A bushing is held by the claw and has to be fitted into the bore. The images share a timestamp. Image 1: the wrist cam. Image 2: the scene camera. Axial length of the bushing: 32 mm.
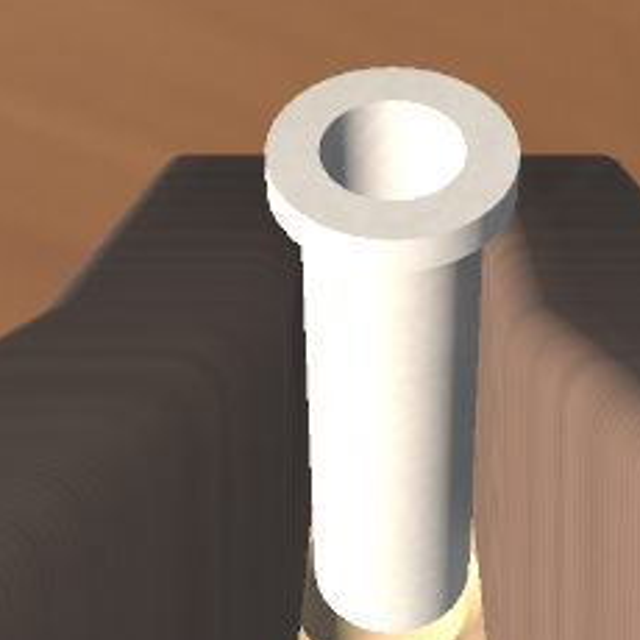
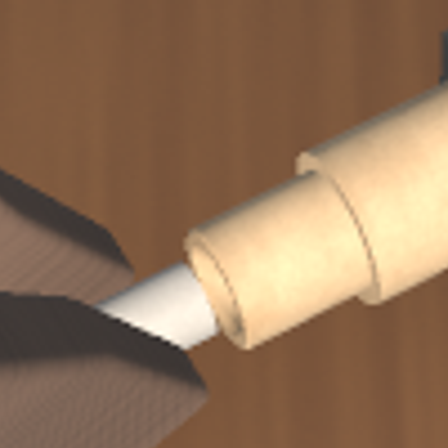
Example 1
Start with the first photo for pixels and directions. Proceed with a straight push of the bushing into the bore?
Yes. It's lined up and straight, so push it straight in.
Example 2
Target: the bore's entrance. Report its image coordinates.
[387, 587]
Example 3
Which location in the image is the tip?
[392, 563]
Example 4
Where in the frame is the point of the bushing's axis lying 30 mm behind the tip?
[392, 174]
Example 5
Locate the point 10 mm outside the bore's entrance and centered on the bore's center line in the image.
[387, 477]
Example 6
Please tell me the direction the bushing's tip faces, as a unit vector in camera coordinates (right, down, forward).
[0.00, 0.81, 0.59]
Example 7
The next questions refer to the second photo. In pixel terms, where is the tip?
[197, 298]
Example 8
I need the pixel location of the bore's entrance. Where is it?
[216, 291]
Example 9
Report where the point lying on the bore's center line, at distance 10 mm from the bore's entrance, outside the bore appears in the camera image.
[135, 331]
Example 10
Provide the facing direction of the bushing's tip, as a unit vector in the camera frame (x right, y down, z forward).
[0.85, -0.39, 0.34]
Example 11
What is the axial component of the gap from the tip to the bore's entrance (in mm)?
2.3 mm
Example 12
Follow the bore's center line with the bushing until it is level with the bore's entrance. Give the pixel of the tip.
[215, 289]
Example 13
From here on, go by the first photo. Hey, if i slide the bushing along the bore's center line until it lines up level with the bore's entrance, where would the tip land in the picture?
[392, 587]
